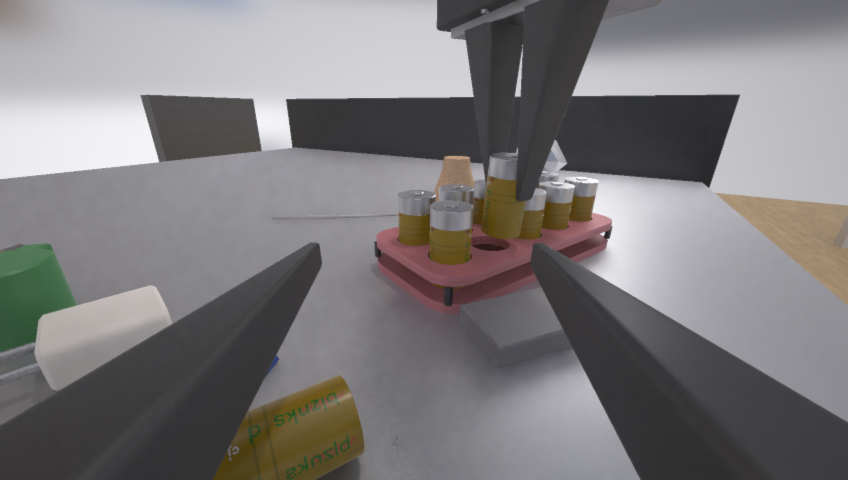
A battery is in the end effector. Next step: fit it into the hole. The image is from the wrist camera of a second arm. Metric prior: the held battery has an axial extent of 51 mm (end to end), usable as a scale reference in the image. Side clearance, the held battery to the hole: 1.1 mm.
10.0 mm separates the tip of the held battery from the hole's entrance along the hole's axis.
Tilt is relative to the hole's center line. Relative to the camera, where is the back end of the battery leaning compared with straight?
Toward the camera

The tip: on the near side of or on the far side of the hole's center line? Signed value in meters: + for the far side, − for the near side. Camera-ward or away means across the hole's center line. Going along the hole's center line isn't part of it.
-0.0021

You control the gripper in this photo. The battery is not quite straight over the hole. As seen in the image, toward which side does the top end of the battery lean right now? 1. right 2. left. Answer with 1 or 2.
1

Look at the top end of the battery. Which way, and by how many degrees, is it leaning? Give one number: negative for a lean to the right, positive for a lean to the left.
-3°
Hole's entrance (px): (489, 243)
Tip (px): (500, 231)
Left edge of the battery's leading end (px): (480, 228)
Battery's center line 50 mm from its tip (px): (511, 156)
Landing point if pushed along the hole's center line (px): (498, 245)
